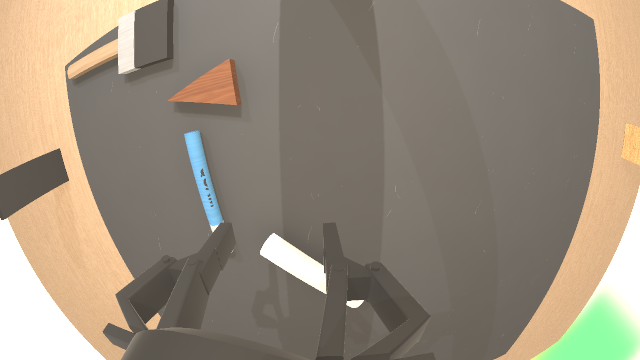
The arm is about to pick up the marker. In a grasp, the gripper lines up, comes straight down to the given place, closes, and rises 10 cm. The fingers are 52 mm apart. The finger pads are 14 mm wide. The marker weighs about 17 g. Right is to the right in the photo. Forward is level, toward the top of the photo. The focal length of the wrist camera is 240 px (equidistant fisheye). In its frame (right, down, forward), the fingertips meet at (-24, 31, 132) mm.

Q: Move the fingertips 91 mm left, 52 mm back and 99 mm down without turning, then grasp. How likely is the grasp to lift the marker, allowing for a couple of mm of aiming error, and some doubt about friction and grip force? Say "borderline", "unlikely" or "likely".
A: borderline

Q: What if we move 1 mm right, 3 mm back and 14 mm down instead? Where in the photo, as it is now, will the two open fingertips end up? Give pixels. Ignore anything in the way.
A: (243, 225) and (324, 225)

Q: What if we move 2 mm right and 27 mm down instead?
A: (248, 211) and (325, 211)

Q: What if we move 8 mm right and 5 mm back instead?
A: (247, 241) and (336, 241)

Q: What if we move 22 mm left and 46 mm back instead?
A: (217, 284) and (289, 289)

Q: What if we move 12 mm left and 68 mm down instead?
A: (245, 188) and (306, 187)

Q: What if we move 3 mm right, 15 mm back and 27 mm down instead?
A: (252, 230) and (326, 230)

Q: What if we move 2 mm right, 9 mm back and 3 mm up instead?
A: (238, 249) and (326, 250)

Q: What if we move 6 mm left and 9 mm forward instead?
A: (222, 218) and (312, 219)
